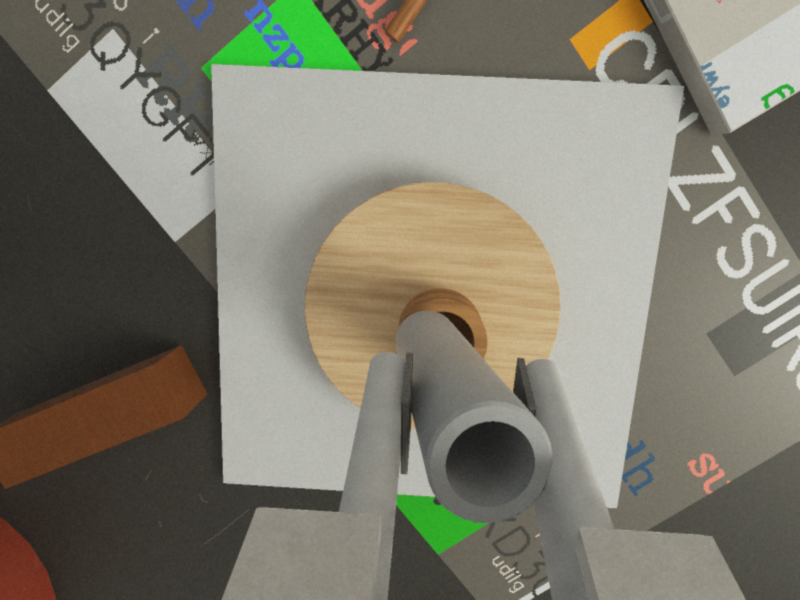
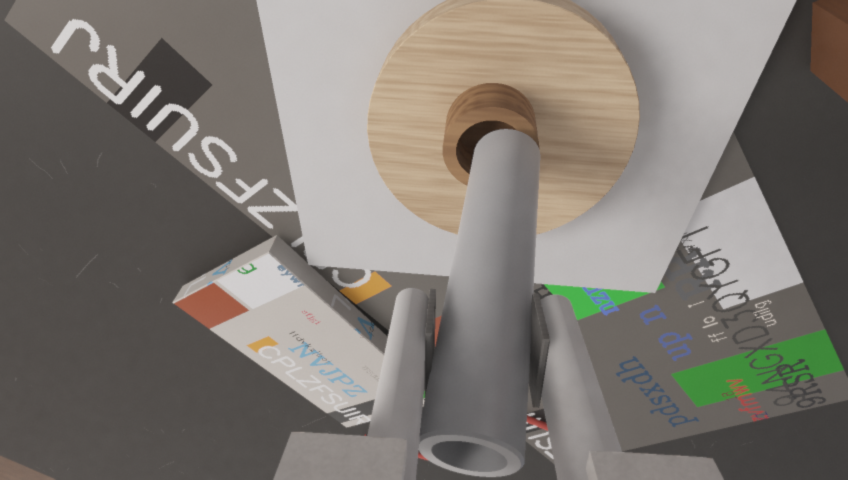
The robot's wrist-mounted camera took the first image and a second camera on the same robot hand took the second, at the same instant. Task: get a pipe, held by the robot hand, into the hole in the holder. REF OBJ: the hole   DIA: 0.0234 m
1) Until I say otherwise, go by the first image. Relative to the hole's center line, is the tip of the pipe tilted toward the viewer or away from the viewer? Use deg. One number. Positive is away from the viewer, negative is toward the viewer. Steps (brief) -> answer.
Tip at (426, 341)
50 mm back along its center line: (447, 381)
If it were straight, that would be at (428, 397)
The difference has a component of 14.4 px toward the viewer
At about 3.54 px/mm, that's 14.4 / 3.54 = 4.1 mm
Its back end leans asin(4.1 / 50) = 5° that way, so its tip points away from the viewer
=> 5
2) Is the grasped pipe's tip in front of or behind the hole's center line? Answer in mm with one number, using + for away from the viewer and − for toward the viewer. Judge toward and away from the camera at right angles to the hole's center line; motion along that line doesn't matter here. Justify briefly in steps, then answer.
The first image: tip at (426, 341), hole at (441, 342)
The second image: tip at (506, 157), hole at (490, 151)
Let g be the gap along the axis, d the offset away from the first image's camera, and s the offset to the right in the first image
s ≈ -5.4 mm
In the first image it looks -1.3 mm out along the axis: 0.3 g + 0.95 d + 0.04 s = -1.3
In the second image it looks 2.0 mm out along the axis: 0.52 g - 0.85 d + 0.04 s = 2.0
Solving: g = 1.6 mm, d = -1.6 mm
=> -1.6
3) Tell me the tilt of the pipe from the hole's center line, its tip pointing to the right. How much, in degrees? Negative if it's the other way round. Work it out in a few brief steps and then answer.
Tip at (426, 341)
50 mm back along its center line: (447, 381)
If it were straight, that would be at (428, 397)
The difference has a component of 19.8 px to the right
At about 3.78 px/mm, that's 19.8 / 3.78 = 5.2 mm
Its back end leans asin(5.2 / 50) = 6° that way, so its tip points to the left
=> -6
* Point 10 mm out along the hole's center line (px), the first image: (443, 351)
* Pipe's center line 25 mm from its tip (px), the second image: (500, 207)
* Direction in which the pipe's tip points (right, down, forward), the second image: [0.19, -0.72, 0.67]
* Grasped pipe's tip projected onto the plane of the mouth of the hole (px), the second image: (506, 154)
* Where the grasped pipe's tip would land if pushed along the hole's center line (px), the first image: (426, 340)
